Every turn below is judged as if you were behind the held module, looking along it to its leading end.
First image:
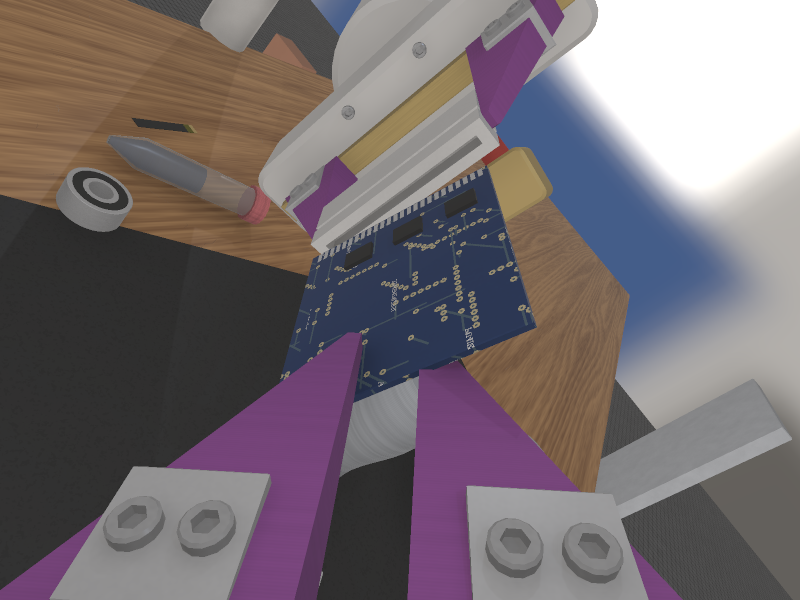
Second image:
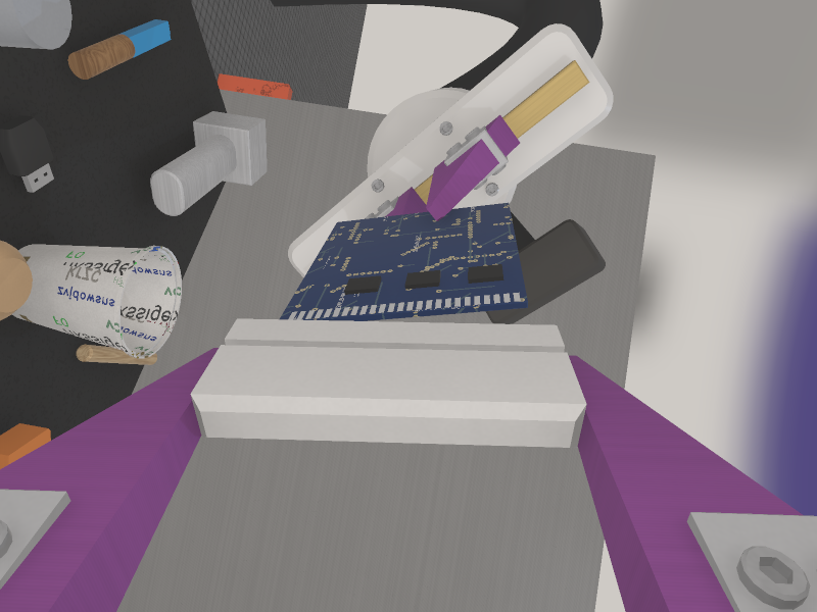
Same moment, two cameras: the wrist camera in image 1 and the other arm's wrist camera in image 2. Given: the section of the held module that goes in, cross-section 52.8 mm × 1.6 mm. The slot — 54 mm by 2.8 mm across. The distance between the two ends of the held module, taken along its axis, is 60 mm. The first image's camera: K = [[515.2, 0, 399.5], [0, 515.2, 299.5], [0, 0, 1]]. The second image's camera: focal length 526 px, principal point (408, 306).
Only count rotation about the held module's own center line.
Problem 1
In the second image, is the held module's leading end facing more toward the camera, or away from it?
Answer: toward
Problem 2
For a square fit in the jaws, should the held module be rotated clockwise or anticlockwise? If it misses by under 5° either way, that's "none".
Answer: clockwise
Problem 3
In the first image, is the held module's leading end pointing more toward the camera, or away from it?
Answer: away
